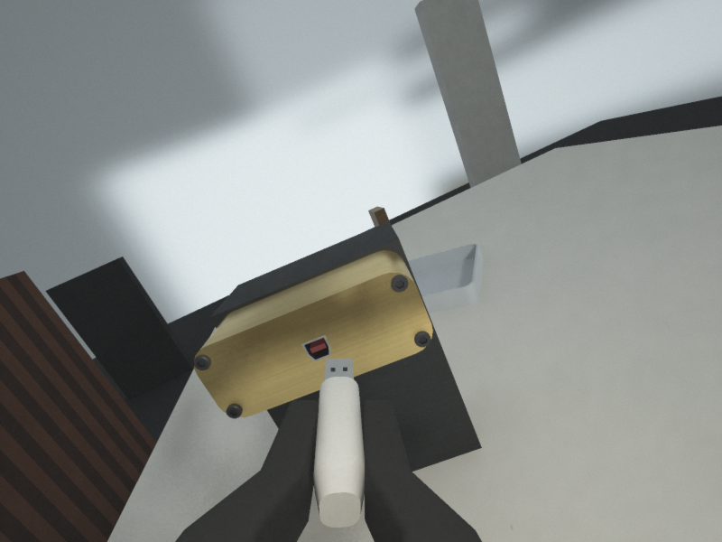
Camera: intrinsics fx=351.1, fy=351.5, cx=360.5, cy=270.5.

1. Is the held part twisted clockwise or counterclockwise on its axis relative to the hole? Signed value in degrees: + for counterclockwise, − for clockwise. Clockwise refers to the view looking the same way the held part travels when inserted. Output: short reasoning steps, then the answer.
Across its leading end, its midline runs from (326, 368) to (352, 367)
Matched to the hole, that would run from (327, 372) to (351, 363)
So it's rolled about 23° clockwise
Final answer: -23
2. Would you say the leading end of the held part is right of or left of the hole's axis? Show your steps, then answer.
Leading end at (339, 368), hole at (318, 349)
Gap along the axis ≈ 29.8 mm
Pushed straight in, it lands at (341, 324)
Its miss has a component of 20.7 px right
Scale that way ≈ 2.55 px/mm
Offset = 20.7 / 2.55 = 8.1 mm
Final answer: right
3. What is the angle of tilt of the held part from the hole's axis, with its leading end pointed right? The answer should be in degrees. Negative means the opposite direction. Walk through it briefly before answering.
Leading end at (339, 368)
30 mm back along its center line: (339, 447)
If it were straight, that would be at (335, 444)
The difference has a component of 5.2 px right
At about 4.39 px/mm, that's 5.2 / 4.39 = 1.2 mm
Its tail end leans asin(1.2 / 30) = 2° that way, so its leading end points left
Final answer: -2
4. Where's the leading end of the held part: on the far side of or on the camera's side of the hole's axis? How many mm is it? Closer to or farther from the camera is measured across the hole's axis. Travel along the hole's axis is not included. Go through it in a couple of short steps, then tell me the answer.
Leading end at (339, 368), hole at (318, 349)
Gap along the axis ≈ 29.8 mm
Pushed straight in, it lands at (341, 324)
Its miss has a component of 27.5 px towards the camera
Scale that way ≈ 2.27 px/mm
Offset = 27.5 / 2.27 = 12.1 mm
Final answer: camera's side, 12.1 mm
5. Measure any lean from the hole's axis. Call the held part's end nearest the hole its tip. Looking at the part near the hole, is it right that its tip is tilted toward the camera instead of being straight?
Yes
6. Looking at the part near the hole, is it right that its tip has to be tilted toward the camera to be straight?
No
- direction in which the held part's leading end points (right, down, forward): [-0.06, -0.34, 0.94]
